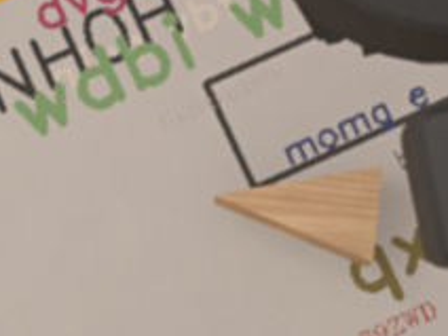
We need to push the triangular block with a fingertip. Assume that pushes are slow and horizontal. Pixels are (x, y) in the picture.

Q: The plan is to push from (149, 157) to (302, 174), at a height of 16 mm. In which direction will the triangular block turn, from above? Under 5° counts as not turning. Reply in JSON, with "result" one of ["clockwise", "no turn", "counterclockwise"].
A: {"result": "no turn"}
